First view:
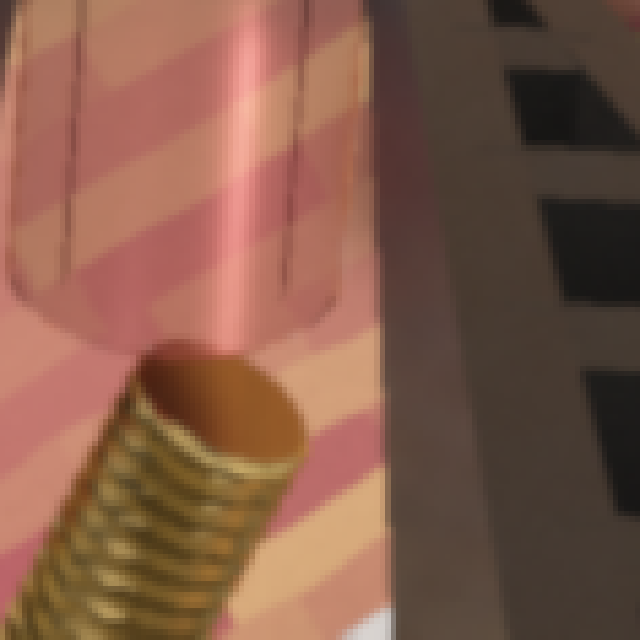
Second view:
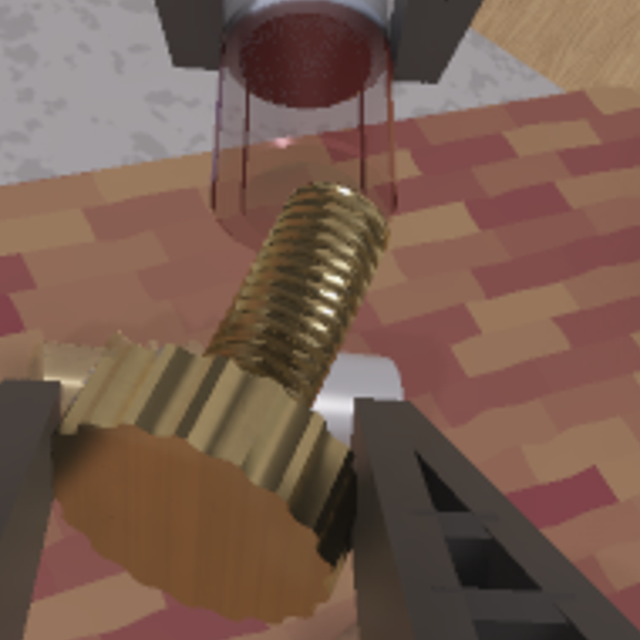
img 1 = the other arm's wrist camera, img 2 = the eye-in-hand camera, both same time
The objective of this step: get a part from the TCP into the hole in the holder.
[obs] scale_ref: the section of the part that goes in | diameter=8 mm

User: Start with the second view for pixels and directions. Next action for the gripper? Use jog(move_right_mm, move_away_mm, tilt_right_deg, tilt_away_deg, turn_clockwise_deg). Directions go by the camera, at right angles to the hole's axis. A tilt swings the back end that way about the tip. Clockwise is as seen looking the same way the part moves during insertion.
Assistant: jog(-2.6, 2.7, 21, 0, 0)

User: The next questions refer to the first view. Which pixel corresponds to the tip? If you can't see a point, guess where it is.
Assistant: (225, 400)

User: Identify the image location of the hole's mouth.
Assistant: (174, 274)

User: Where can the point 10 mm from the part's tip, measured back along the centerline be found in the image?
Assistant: (119, 601)

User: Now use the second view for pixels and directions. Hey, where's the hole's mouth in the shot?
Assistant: (303, 205)

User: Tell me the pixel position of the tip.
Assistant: (339, 219)

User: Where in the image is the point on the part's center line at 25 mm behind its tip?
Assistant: (190, 513)

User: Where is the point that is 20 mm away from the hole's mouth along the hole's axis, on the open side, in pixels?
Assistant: (299, 440)

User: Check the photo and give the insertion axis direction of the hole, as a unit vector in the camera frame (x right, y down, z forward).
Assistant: [0.01, -0.68, 0.73]

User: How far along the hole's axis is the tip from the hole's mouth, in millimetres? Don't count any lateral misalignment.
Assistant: 3.7 mm

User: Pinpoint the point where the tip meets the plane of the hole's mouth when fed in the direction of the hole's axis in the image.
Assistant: (339, 180)

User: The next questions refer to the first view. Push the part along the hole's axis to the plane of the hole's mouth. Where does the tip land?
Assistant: (231, 314)
